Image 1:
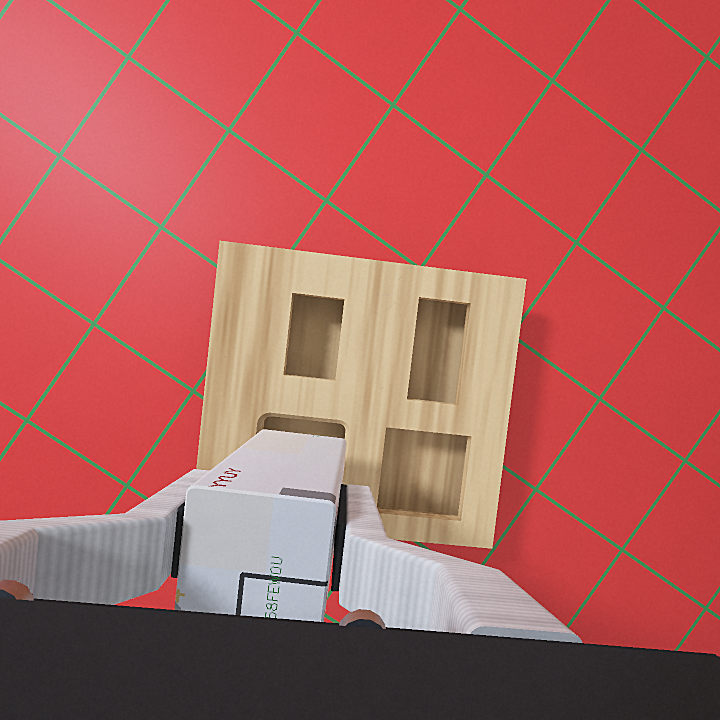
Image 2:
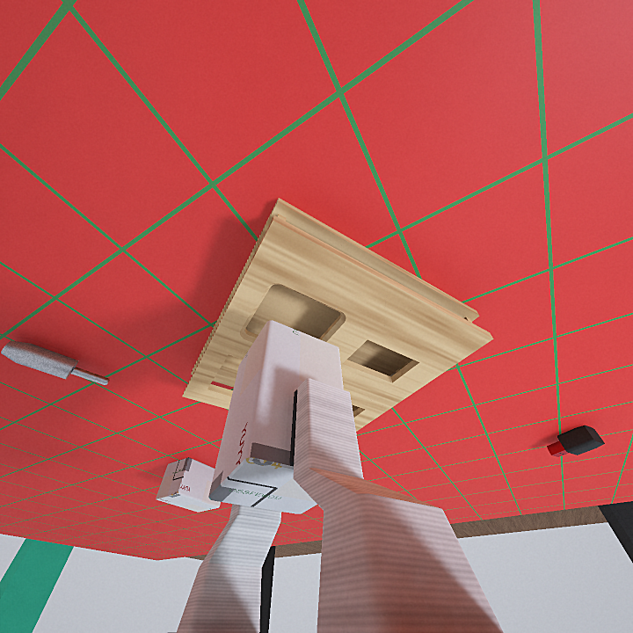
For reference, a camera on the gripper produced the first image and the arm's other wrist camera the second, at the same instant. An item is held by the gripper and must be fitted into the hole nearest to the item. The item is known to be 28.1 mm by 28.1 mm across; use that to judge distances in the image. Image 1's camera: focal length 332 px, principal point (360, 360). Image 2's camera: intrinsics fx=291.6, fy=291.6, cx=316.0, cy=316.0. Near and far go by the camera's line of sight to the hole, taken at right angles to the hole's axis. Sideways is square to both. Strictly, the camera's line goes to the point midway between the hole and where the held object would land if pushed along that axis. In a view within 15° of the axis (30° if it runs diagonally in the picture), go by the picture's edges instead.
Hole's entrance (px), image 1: (300, 462)
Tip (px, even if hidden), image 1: (298, 476)
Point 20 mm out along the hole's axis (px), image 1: (290, 484)
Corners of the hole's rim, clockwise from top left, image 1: (262, 416), (346, 425), (337, 507), (253, 499)
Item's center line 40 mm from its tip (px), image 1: (260, 552)
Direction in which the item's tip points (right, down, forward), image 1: [0.01, -0.03, 1.00]
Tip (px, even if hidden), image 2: (287, 357)
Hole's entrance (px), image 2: (291, 326)
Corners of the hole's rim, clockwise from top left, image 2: (273, 284), (344, 316), (306, 359), (241, 335)
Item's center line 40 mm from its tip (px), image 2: (279, 472)
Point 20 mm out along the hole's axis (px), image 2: (288, 366)
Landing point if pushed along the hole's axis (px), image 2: (290, 329)
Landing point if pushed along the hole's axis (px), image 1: (304, 461)
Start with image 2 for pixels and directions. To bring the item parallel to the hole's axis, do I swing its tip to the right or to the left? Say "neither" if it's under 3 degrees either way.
neither
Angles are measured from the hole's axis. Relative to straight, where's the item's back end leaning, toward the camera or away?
It's leaning toward the camera.
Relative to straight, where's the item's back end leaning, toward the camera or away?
It's leaning toward the camera.
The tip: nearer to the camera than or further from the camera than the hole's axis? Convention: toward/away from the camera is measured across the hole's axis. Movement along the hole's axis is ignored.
Further
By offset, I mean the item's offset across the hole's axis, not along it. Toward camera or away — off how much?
1.7 mm away from the camera.
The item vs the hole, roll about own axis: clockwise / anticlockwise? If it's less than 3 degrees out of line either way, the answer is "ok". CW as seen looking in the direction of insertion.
ok
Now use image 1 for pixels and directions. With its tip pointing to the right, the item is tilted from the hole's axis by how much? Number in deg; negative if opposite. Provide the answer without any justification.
+2
